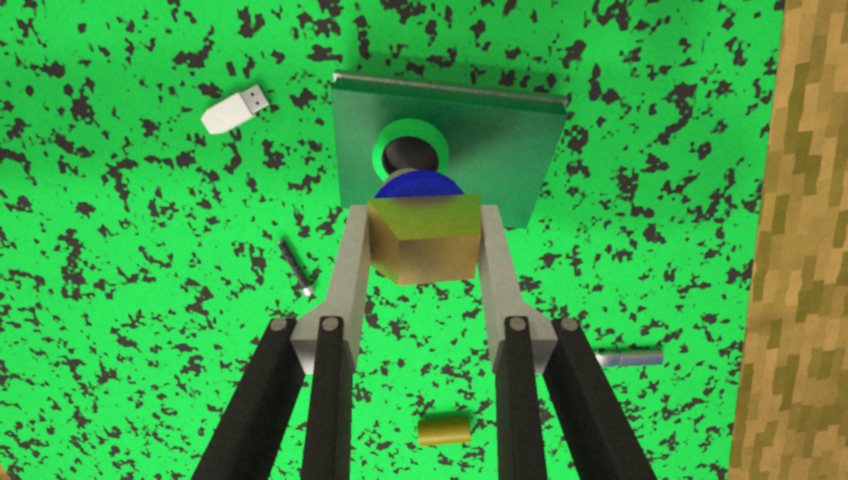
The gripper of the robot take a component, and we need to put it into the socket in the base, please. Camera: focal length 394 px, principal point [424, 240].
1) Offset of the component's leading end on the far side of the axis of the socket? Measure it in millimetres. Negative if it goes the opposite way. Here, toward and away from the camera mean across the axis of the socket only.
6
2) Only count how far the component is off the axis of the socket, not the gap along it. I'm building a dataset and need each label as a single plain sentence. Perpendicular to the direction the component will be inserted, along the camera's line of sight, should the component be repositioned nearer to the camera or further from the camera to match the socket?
It should be repositioned nearer to the camera.
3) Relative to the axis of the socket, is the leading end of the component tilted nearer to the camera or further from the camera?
further
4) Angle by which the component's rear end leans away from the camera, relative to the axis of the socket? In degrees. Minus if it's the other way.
-17
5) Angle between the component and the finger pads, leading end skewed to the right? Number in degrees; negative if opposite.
-13
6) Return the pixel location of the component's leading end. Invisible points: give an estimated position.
[406, 192]
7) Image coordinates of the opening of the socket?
[410, 162]
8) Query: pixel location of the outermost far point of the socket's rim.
[406, 183]
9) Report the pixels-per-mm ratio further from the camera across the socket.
1.6
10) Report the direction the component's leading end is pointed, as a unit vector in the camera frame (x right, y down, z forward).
[-0.23, -0.49, 0.84]
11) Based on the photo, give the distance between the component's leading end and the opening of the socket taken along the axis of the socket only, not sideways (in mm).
18
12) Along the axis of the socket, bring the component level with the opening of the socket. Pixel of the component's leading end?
[409, 172]
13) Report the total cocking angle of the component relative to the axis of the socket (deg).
23
